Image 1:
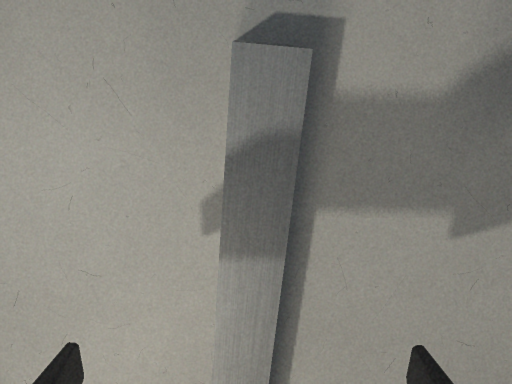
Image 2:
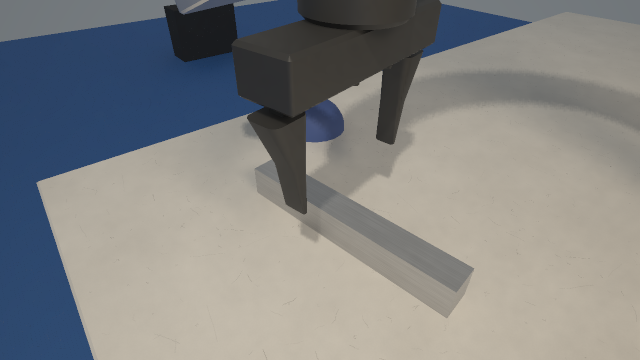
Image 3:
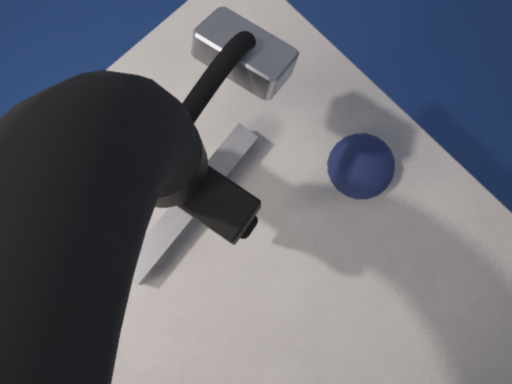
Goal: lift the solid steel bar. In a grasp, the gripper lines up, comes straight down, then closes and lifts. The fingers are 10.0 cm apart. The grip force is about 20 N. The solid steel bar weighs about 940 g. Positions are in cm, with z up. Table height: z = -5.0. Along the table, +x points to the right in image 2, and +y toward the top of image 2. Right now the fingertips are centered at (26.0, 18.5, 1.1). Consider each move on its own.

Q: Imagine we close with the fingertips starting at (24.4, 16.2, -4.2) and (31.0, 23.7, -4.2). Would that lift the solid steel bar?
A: Yes

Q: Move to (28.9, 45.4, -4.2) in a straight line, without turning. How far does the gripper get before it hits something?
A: About 19.2 cm

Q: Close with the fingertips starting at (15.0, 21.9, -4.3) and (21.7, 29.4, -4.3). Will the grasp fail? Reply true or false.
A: true

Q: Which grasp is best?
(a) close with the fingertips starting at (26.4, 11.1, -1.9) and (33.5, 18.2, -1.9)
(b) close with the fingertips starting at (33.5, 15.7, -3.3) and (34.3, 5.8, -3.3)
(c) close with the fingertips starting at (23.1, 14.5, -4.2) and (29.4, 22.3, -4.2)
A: (c)

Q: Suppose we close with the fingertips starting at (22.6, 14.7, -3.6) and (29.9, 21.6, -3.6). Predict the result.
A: It's held firmly, and lifts cleanly.

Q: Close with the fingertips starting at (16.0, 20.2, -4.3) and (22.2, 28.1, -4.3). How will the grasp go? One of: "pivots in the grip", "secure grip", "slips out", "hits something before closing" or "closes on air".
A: pivots in the grip

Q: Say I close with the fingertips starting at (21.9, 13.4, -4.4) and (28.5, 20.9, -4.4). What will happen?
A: It's held firmly, and lifts cleanly.

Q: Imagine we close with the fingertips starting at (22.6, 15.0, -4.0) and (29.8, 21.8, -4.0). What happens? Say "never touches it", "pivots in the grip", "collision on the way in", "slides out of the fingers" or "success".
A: success

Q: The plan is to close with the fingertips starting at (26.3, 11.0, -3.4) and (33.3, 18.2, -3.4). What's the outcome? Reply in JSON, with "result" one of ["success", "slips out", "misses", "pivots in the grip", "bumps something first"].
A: {"result": "pivots in the grip"}

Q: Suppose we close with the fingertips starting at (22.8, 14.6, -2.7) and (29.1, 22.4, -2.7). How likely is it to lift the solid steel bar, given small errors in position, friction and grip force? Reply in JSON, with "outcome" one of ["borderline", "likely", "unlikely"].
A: {"outcome": "borderline"}
